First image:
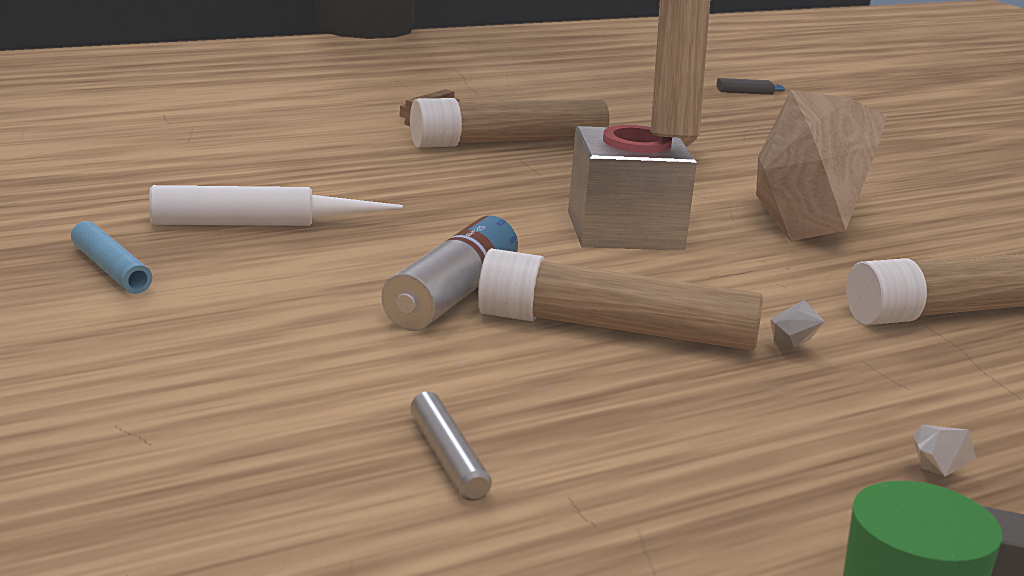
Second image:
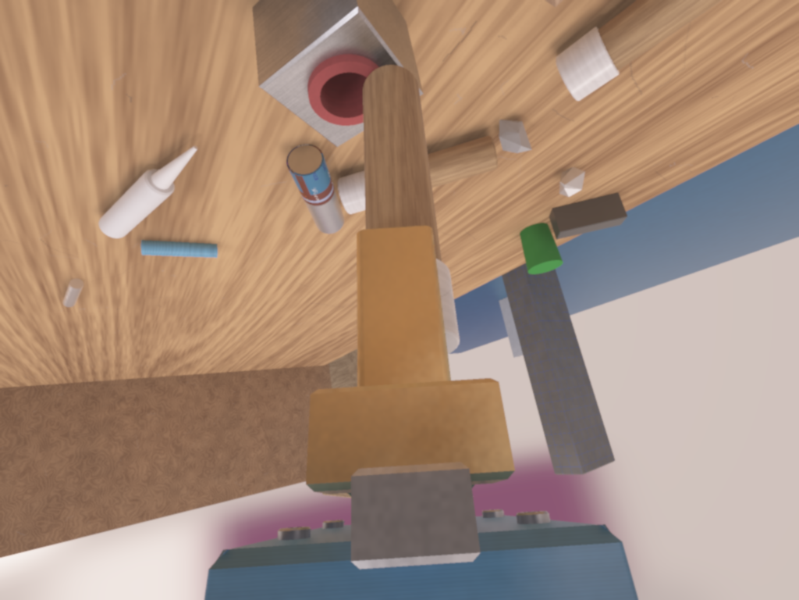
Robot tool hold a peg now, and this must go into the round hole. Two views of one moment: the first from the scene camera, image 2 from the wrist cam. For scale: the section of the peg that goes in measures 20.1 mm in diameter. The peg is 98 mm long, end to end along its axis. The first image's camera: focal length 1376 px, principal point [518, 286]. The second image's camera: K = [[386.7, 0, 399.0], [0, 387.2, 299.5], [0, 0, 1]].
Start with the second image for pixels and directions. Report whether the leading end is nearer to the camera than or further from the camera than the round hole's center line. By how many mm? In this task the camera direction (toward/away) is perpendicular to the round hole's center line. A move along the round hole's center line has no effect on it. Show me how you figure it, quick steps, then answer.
The second image: leading end at [390, 91], round hole at [348, 96]
The first image: leading end at [674, 136], round hole at [637, 134]
Let g be the gap along the axis, d the offset away from the second image's camera, and s the offset to the right in the second image
s ≈ 15.4 mm
In the second image it looks 0.2 mm out along the axis: 0.7 g + 0.71 d - 0.05 s = 0.2
In the first image it looks 1.1 mm out along the axis: 0.96 g - 0.27 d - 0.07 s = 1.1
Solving: g = 2.1 mm, d = -0.7 mm
Answer: nearer, 0.7 mm
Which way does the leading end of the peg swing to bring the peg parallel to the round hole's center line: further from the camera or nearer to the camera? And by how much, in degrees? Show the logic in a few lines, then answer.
Leading end at [390, 91]
50 mm back along its center line: [398, 197]
If it were straight, that would be at [416, 213]
The difference has a component of 16.5 px nearer to the camera
At about 1.69 px/mm, that's 16.5 / 1.69 = 9.8 mm
Its tail end leans asin(9.8 / 50) = 11° that way, so its leading end points further from the camera
Answer: nearer, 11 degrees
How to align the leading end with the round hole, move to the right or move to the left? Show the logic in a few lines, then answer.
Leading end at [390, 91], round hole at [348, 96]
Gap along the axis ≈ 2.1 mm
Pushed straight in, it lands at [389, 86]
Its miss has a component of 42.6 px to the right
Scale that way ≈ 2.77 px/mm
Offset = 42.6 / 2.77 = 15.4 mm
Answer: left
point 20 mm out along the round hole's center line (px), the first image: [643, 87]
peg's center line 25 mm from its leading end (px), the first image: [679, 74]
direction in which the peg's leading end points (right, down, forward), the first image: [-0.05, 0.98, 0.18]
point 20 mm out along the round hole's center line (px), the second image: [356, 142]
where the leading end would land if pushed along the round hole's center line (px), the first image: [674, 140]
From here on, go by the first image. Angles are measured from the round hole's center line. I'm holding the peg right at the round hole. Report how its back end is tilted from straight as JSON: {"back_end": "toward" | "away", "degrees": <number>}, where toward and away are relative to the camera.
{"back_end": "away", "degrees": 12}
